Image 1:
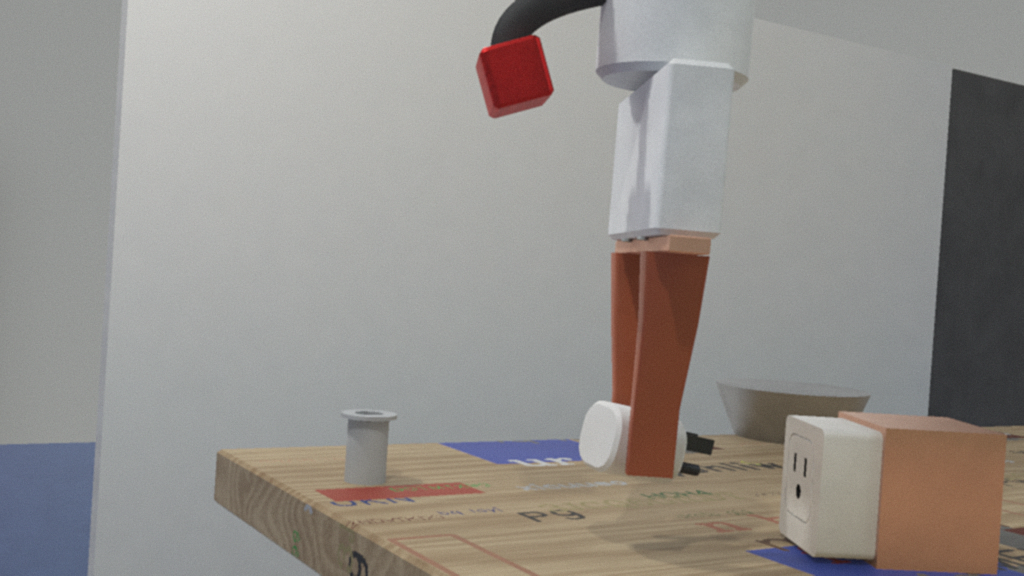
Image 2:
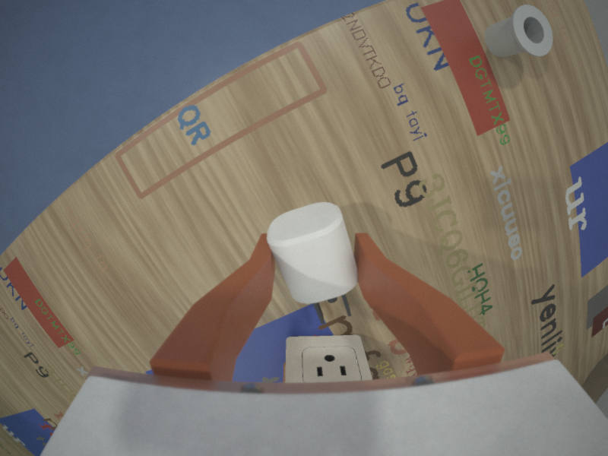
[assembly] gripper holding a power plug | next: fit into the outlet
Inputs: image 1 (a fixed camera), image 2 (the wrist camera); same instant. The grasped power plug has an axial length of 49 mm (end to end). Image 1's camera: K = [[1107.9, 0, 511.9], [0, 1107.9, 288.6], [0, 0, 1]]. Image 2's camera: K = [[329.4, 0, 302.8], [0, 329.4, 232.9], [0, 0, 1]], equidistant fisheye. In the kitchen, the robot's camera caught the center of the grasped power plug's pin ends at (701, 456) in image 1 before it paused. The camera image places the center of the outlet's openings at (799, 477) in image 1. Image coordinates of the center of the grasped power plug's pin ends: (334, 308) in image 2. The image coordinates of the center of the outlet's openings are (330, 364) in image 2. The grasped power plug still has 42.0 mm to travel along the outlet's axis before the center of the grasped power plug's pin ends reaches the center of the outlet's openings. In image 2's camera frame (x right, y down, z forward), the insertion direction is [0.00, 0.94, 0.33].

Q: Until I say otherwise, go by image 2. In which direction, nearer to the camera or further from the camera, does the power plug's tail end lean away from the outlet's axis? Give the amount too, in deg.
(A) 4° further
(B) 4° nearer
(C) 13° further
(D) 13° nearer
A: D
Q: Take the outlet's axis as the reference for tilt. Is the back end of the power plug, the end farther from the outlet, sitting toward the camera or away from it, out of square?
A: Toward the camera
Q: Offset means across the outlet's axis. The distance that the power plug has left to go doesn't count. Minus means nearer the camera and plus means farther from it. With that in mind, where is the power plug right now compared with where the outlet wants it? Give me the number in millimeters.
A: -6 mm
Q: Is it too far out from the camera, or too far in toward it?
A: Too far in toward the camera, 6 mm.
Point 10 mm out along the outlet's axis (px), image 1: (775, 475)
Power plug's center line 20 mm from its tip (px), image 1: (660, 448)
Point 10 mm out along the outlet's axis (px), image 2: (331, 351)
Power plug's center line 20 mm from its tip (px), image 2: (323, 276)
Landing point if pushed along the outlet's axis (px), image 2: (330, 372)
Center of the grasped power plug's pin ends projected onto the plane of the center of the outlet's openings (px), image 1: (800, 462)
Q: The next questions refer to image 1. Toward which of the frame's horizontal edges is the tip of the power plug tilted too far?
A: Toward the bottom edge
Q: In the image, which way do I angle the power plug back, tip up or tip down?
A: Tip up
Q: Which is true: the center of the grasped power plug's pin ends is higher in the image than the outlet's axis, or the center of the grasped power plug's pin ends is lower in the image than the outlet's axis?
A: Higher
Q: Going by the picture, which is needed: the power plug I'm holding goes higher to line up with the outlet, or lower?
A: lower
